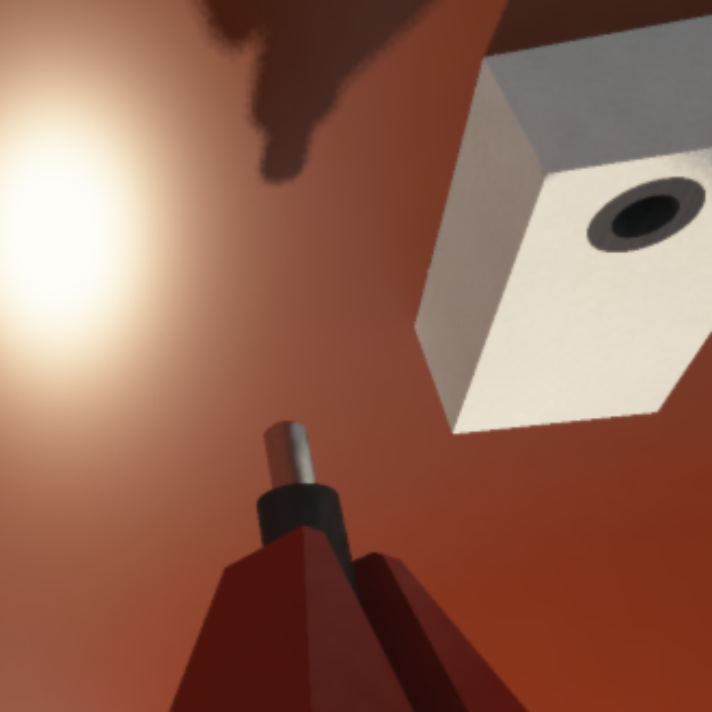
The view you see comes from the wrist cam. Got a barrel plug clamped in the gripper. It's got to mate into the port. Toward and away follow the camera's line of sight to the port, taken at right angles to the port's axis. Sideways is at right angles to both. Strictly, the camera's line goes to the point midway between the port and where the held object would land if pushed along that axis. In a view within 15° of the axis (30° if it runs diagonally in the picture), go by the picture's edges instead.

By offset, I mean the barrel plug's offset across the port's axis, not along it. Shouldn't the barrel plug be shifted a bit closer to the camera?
Yes

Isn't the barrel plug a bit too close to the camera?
No

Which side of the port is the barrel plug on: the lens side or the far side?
the far side

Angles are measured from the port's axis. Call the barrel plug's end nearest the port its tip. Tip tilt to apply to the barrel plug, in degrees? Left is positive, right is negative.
+2°

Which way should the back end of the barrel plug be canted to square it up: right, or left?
It should be canted right.

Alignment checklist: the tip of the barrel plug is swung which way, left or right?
right

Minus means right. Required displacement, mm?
-42.8 mm

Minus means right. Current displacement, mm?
42.8 mm
